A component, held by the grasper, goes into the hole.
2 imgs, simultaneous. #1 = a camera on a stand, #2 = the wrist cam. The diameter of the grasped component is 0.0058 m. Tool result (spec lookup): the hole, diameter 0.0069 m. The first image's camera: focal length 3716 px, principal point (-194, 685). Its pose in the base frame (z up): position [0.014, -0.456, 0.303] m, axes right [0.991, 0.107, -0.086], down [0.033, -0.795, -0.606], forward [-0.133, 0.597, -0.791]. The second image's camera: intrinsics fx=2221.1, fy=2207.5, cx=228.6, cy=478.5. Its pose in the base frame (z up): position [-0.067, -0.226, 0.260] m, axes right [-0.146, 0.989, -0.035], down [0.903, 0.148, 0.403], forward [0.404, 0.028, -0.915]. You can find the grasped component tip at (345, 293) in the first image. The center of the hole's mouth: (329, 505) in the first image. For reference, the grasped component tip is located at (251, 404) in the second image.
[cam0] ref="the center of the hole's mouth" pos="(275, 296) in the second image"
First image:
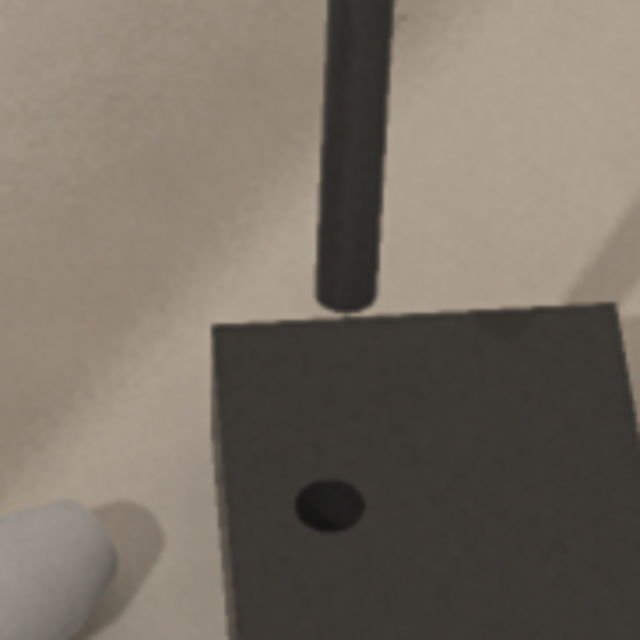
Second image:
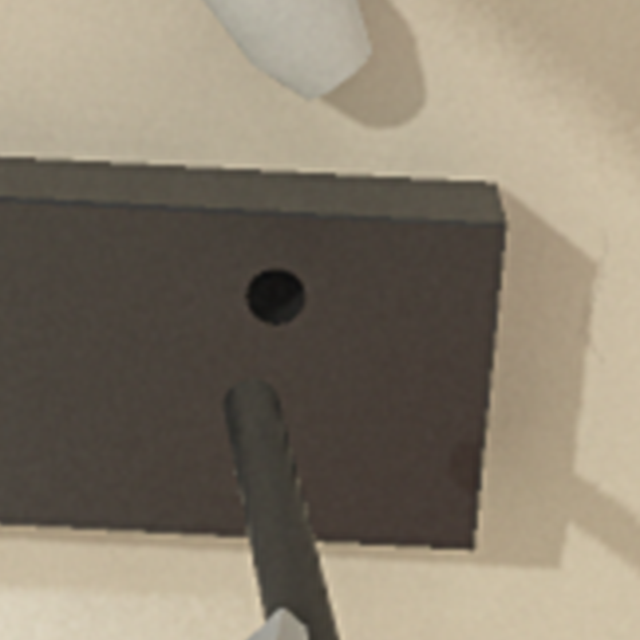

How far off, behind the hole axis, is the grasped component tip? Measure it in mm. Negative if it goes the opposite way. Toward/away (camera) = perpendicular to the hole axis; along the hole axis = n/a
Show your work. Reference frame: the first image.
The first image: tip at (345, 293), hole at (329, 505)
The second image: tip at (251, 404), hole at (275, 296)
Let g be the gap along the axis, d the offset away from the first image's camera, and s the offset to the right in the first image
s ≈ 0.7 mm
In the first image it looks 19.5 mm out along the axis: 0.64 g + 0.77 d = 19.5
In the second image it looks -2.0 mm across the axis (right is positive): 0.99 d - 0.12 s = -2.0
Solving: g = 32.8 mm, d = -1.9 mm
So: -1.9
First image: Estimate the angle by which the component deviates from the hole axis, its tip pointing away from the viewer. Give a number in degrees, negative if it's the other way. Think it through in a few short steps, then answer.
Tip at (345, 293)
30 mm back along its center line: (359, 25)
If it were straight, that would be at (356, 51)
The difference has a component of 27.9 px away from the viewer
At about 8.06 px/mm, that's 27.9 / 8.06 = 3.5 mm
Its rear end leans asin(3.5 / 30) = 7° that way, so its tip points toward the viewer
So: -7
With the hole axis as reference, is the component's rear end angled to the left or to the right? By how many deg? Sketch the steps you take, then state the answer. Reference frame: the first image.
Tip at (345, 293)
30 mm back along its center line: (359, 25)
If it were straight, that would be at (356, 51)
The difference has a component of 2.6 px to the right
At about 11.77 px/mm, that's 2.6 / 11.77 = 0.2 mm
Its rear end leans asin(0.2 / 30) = 0° that way
So: 0 deg
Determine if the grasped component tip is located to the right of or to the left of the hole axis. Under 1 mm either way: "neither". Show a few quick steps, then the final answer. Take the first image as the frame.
Tip at (345, 293), hole at (329, 505)
Gap along the axis ≈ 32.6 mm
Pushed straight in, it lands at (336, 520)
Its miss has a component of 7.3 px to the right
Scale that way ≈ 10.2 px/mm
Offset = 7.3 / 10.2 = 0.7 mm
So: neither
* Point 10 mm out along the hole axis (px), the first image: (332, 439)
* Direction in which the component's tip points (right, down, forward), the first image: [0.06, 0.69, 0.72]
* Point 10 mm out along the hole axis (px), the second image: (274, 326)
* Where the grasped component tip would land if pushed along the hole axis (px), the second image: (258, 300)
